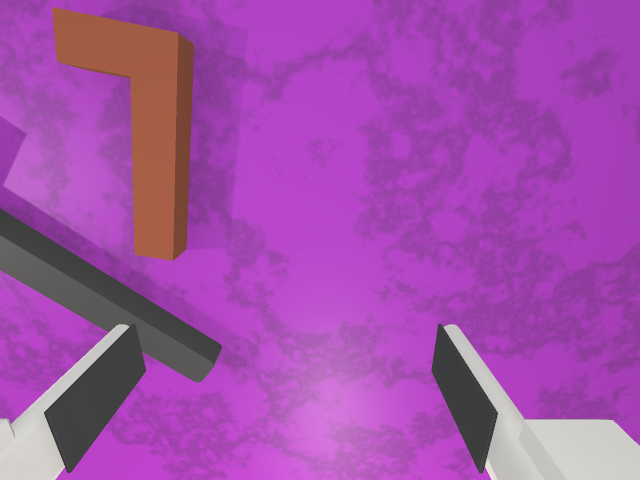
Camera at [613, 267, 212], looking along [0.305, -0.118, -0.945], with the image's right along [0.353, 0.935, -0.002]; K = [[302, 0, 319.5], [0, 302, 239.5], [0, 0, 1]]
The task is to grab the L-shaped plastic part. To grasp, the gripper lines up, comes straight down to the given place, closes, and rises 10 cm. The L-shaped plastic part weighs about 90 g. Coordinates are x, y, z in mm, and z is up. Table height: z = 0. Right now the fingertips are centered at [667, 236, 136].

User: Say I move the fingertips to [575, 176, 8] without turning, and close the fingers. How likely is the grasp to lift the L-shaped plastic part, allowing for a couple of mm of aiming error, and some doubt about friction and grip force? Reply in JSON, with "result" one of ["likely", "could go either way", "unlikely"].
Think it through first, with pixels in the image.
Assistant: Open fingertips: [95, 129] and [235, 129]
Their height above the table: 8 mm
Way in: clear.
The fingers overlap it by 14 mm from their tips.
Width at the pads: 29 mm
Once gripped, the pads press on it head-on.
Weight: about 90 g
Center of mass: [150, 132], 8 mm horizontally from the middle of where it's gripped
The pads can hold that.
Answer: {"result": "likely"}

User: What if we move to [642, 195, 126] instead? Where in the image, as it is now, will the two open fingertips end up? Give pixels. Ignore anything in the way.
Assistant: [10, 306] and [282, 306]

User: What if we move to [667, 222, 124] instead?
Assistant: [127, 335] and [383, 335]

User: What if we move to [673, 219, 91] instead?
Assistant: [172, 303] and [367, 303]
